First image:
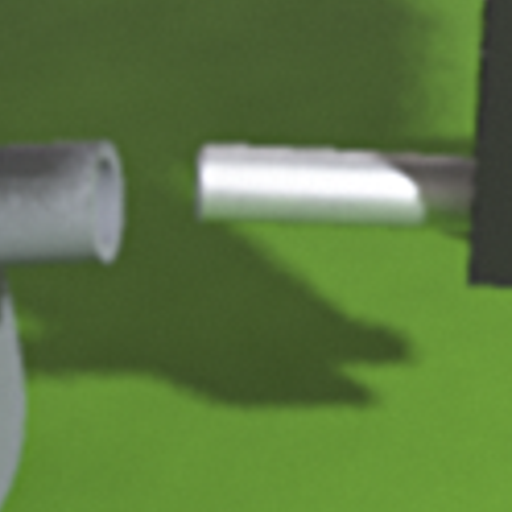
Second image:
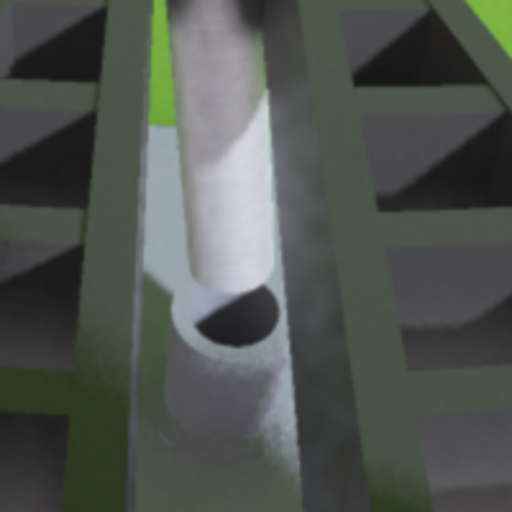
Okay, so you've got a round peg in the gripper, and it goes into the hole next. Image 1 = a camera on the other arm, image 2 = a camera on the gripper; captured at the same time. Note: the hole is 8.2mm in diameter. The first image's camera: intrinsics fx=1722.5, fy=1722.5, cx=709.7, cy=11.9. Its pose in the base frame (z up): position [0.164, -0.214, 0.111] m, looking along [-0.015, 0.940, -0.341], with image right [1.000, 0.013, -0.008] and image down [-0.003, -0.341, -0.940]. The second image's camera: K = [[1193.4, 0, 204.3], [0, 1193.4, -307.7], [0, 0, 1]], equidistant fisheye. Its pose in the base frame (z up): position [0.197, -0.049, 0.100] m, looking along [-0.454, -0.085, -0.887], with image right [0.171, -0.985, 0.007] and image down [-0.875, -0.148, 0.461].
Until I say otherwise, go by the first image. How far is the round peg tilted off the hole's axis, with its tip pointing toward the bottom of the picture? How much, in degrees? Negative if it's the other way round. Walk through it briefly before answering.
Tip at (197, 182)
20 mm back along its center line: (411, 192)
If it were straight, that would be at (411, 172)
The difference has a component of 19.2 px toward the bottom of the picture
At about 10.41 px/mm, that's 19.2 / 10.41 = 1.8 mm
Its rear end leans asin(1.8 / 20) = 5° that way, so its tip points toward the top of the picture
=> -5
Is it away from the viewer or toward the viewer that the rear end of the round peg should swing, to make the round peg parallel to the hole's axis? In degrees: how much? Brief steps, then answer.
If it were straight, the round peg would be seen about 78° from end-on
It's seen about 88° from end-on
Its rear end leans 88 - 78 = 10° away from the viewer, so its tip points toward the viewer
=> 10° toward
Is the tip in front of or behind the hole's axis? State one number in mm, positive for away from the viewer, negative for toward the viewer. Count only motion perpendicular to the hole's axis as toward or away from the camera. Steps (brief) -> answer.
The first image: tip at (197, 182), hole at (106, 201)
The second image: tip at (231, 268), hole at (234, 310)
Let g be the gap along the axis, d the offset away from the first image's camera, and s the offset downward in the first image
s ≈ -1.3 mm
In the first image it looks 8.1 mm out along the axis: 0.97 g + 0.25 d = 8.1
In the second image it looks -0.8 mm across the axis (right is positive): -0.96 d + 0.29 s = -0.8
Solving: g = 8.2 mm, d = 0.4 mm
=> 0.4
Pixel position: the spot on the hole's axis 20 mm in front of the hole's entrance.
(323, 190)
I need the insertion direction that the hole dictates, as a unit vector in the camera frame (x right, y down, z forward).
[-1.00, 0.04, -0.09]
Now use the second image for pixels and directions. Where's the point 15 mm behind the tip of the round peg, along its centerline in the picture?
(223, 136)
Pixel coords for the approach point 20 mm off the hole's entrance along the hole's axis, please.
(255, 174)
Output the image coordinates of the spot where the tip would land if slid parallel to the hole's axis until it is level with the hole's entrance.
(224, 319)
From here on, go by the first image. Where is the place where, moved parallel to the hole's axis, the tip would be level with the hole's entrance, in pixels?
(107, 187)
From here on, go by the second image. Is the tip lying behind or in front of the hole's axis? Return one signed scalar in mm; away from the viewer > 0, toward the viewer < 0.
-1.1
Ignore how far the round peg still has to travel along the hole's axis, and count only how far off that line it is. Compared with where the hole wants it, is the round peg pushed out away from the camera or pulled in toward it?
Pulled in
